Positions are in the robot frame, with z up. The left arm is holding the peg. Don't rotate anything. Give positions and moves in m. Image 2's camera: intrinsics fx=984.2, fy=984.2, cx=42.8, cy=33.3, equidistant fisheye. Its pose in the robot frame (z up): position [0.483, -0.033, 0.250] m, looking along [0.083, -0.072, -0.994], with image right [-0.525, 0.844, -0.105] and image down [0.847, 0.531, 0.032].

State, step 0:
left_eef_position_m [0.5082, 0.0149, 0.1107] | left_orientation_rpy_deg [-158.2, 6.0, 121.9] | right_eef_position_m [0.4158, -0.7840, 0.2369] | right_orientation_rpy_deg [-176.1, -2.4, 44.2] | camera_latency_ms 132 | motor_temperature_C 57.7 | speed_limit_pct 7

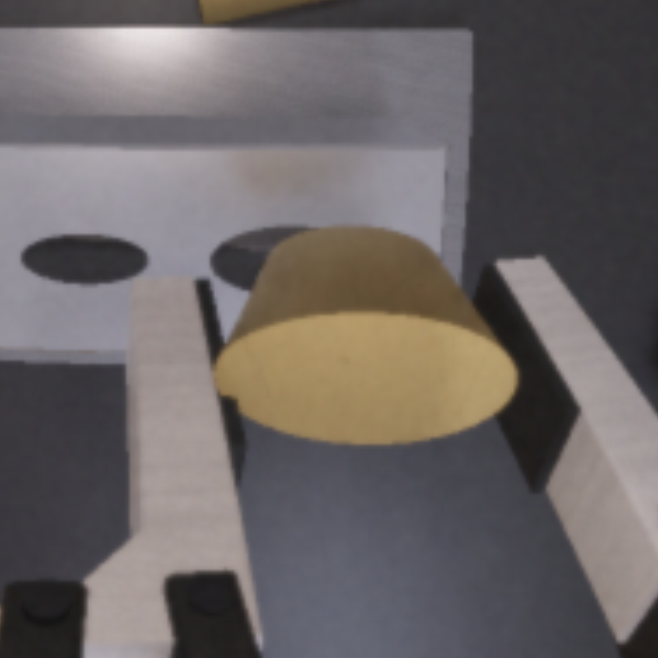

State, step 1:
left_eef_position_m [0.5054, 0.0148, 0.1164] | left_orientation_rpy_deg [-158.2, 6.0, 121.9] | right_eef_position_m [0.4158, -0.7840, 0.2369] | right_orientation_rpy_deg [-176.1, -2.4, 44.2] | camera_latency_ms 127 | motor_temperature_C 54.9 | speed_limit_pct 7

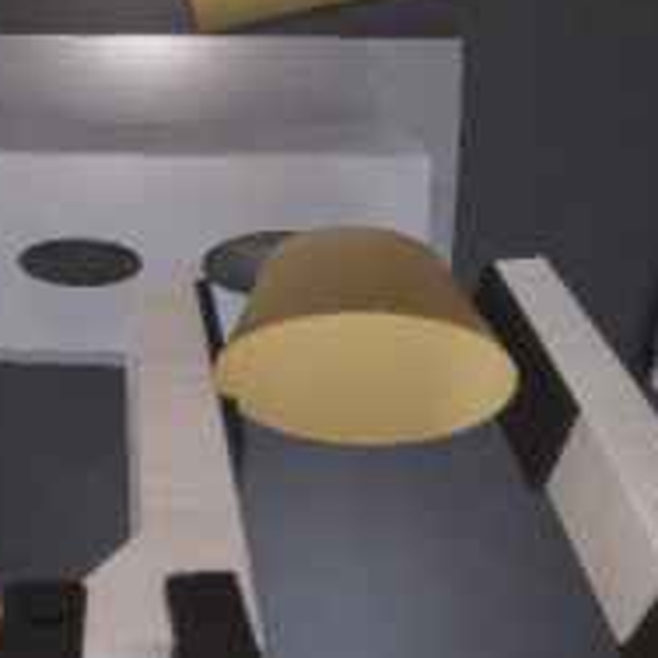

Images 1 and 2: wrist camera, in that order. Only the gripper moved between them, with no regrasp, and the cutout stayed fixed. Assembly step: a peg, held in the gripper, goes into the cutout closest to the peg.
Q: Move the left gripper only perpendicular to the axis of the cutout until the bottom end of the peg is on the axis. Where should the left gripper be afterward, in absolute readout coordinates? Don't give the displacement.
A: [0.5176, 0.0088, 0.1164]

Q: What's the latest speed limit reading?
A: 7%

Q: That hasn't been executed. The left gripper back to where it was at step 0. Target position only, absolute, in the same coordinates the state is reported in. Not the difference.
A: [0.5082, 0.0149, 0.1107]

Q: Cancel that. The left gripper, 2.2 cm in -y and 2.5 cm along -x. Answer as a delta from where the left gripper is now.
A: [-0.0250, -0.0220, 0.0000]
